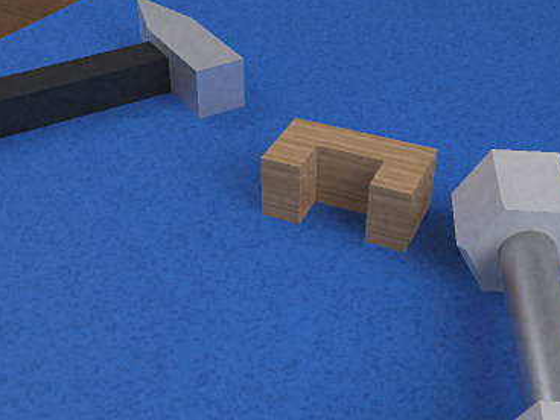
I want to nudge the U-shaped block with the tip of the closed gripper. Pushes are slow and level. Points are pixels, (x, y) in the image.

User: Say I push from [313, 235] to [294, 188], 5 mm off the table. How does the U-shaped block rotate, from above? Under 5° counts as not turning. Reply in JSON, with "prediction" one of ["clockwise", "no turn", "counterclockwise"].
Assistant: {"prediction": "clockwise"}
